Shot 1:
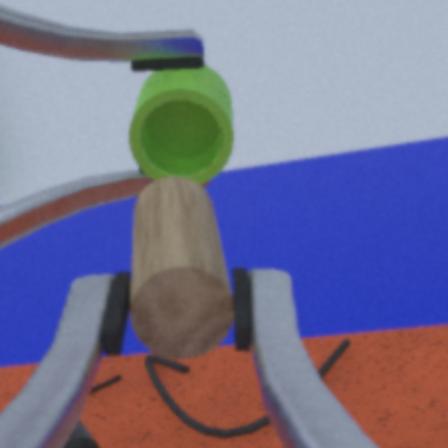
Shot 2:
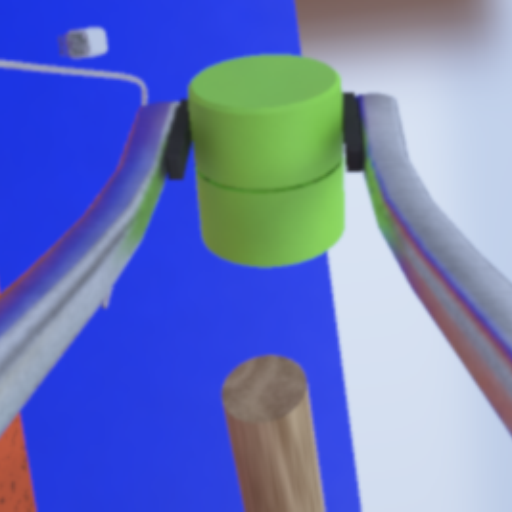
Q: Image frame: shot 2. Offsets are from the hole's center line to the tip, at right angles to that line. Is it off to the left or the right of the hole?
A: left
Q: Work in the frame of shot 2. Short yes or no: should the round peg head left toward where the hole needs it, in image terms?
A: No
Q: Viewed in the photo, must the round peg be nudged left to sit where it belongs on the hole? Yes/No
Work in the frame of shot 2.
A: No
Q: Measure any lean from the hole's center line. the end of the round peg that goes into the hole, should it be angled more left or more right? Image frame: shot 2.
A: right
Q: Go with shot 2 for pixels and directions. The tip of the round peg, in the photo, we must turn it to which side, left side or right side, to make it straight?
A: right
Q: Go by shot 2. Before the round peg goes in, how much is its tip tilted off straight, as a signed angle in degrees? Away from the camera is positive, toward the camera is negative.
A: -4°
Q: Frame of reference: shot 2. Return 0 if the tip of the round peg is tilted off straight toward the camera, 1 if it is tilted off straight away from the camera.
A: 0
